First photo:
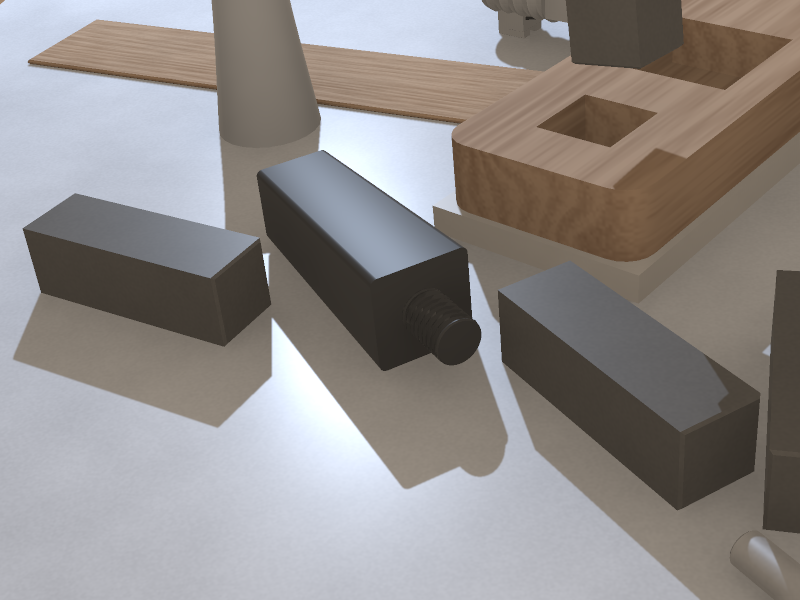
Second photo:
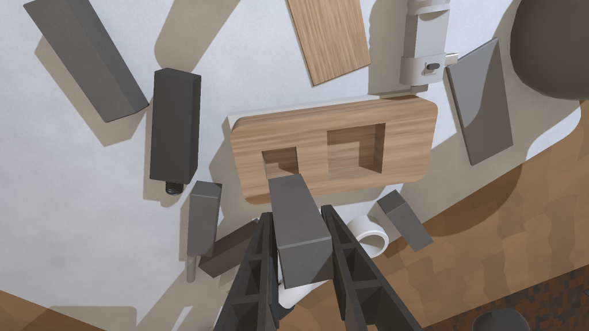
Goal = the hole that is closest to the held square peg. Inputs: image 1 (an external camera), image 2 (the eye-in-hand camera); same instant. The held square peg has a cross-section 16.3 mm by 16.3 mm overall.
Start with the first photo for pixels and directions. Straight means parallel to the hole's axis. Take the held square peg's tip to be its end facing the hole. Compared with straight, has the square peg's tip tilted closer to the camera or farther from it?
Closer to the camera.

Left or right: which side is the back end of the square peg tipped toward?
Left

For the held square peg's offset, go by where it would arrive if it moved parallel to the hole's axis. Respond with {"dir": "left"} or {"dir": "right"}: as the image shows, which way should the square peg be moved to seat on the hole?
{"dir": "left"}

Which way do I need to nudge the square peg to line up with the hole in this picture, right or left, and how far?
Left, 6.3 mm

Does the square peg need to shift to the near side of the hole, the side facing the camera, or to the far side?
far

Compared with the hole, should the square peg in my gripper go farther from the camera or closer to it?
It should go farther from the camera.

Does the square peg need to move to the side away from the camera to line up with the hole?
Yes
